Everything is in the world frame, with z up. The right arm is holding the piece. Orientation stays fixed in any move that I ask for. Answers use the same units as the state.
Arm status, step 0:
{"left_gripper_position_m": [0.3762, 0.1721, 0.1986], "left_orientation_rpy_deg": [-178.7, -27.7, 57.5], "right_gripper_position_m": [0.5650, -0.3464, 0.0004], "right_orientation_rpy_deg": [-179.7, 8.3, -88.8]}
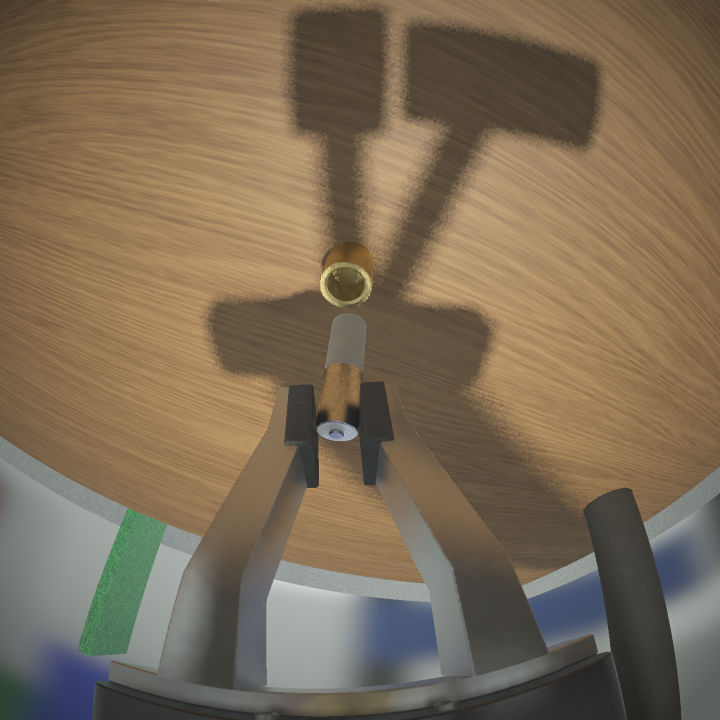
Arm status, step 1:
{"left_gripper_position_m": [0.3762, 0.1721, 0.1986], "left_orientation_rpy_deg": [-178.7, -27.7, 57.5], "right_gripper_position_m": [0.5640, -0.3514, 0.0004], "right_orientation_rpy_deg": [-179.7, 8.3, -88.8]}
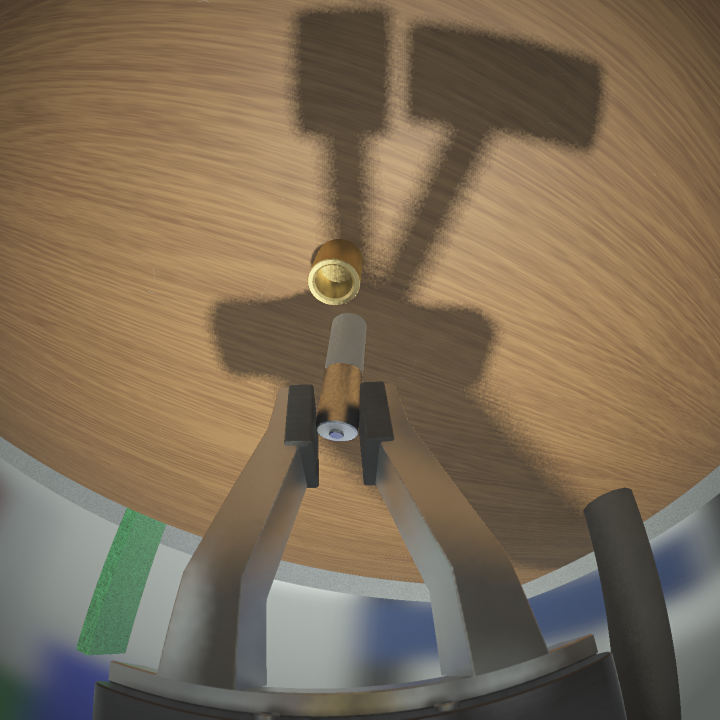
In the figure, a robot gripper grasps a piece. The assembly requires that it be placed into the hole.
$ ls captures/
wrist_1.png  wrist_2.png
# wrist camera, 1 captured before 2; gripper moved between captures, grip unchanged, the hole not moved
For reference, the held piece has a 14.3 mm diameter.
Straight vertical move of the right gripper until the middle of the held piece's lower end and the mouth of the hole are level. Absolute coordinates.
[0.5640, -0.3514, -0.0054]
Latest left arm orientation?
[-178.7, -27.7, 57.5]
